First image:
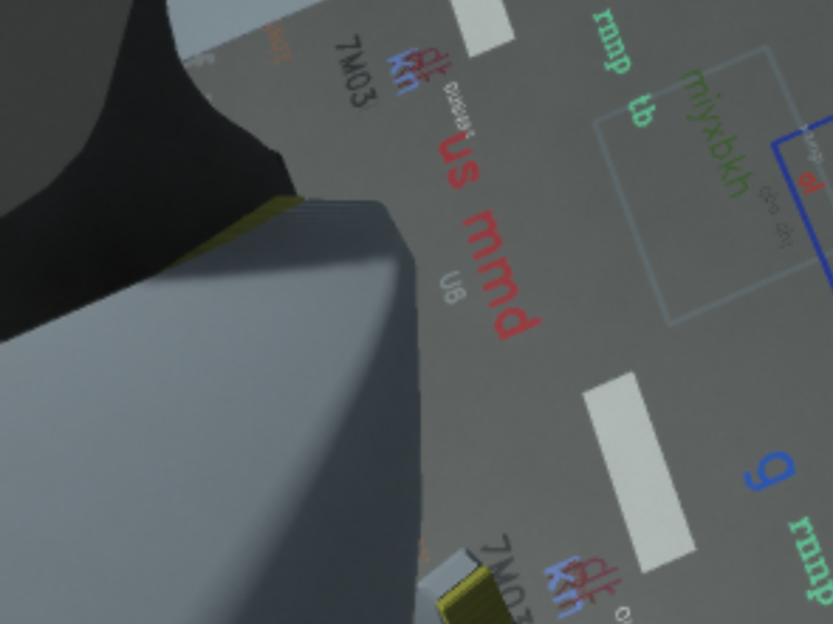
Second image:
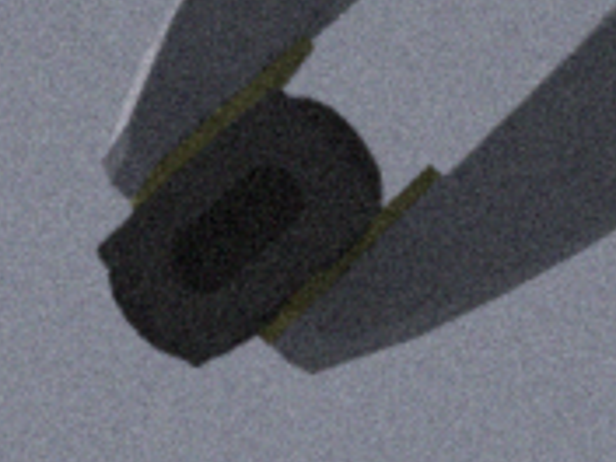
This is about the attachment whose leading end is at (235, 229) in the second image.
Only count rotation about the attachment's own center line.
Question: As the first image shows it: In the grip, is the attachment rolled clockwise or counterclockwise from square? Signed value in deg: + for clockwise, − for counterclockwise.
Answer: -4

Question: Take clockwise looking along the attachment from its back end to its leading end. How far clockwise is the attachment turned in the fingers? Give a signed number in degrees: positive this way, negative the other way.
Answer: -4

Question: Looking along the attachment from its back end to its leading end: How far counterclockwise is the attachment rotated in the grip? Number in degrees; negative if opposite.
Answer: 4

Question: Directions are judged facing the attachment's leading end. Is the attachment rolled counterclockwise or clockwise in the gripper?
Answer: Clockwise
